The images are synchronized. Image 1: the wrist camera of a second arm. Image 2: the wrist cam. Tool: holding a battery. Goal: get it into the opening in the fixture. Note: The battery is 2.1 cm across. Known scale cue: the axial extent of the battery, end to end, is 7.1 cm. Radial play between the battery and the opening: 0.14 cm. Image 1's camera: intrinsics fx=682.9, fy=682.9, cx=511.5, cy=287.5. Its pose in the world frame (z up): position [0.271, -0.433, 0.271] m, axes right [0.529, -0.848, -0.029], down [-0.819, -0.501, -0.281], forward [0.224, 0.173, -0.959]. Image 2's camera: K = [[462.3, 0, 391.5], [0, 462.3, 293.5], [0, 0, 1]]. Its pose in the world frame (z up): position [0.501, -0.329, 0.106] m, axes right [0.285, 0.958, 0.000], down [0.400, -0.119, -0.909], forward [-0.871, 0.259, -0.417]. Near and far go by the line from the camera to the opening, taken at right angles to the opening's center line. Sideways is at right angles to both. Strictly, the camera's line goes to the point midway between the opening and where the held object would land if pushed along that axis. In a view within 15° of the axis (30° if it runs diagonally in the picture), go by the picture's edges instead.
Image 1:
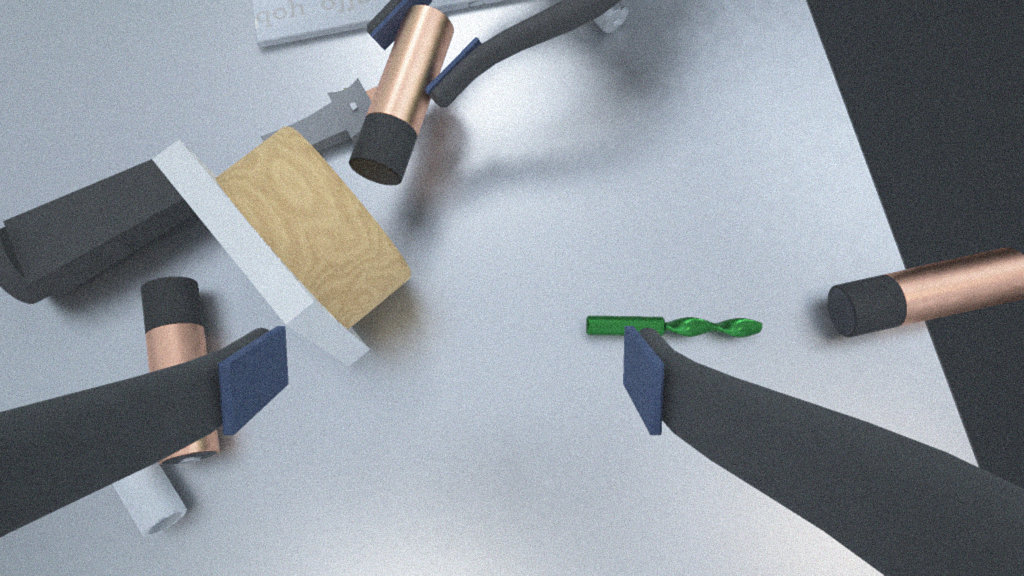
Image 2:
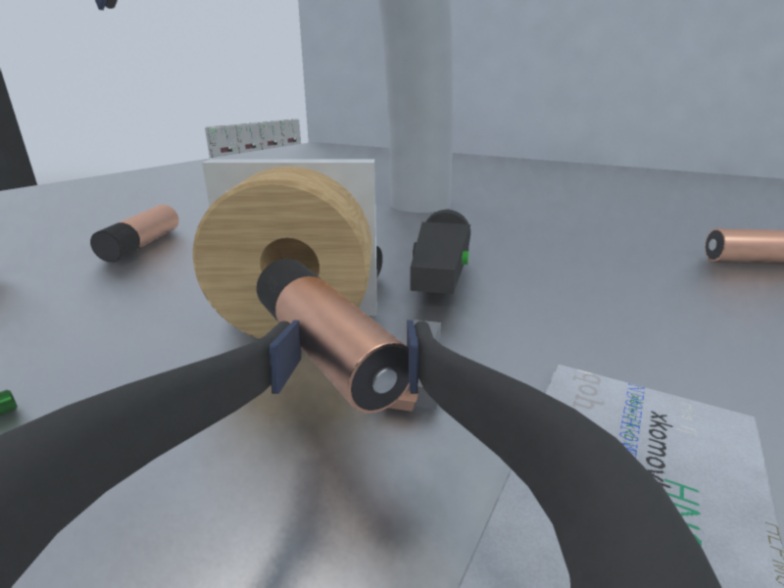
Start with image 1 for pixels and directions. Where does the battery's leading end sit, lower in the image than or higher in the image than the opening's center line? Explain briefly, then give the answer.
Tip at (375, 172), opening at (344, 193)
Gap along the axis ≈ 14.1 mm
Pushed straight in, it lands at (345, 195)
Its miss has a component of 1.9 px down in the image
Scale that way ≈ 2.76 px/mm
Offset = 1.9 / 2.76 = 0.7 mm
=> lower
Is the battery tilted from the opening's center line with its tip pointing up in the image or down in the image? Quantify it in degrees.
28° down
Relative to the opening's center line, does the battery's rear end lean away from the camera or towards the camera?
away
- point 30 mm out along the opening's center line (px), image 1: (407, 145)
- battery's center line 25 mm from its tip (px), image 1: (395, 116)
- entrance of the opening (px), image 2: (289, 266)
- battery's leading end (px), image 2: (283, 284)
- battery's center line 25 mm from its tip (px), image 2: (311, 311)
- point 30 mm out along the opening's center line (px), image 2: (272, 298)
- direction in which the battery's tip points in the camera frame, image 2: [-0.55, -0.37, 0.75]
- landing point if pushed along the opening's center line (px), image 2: (291, 270)
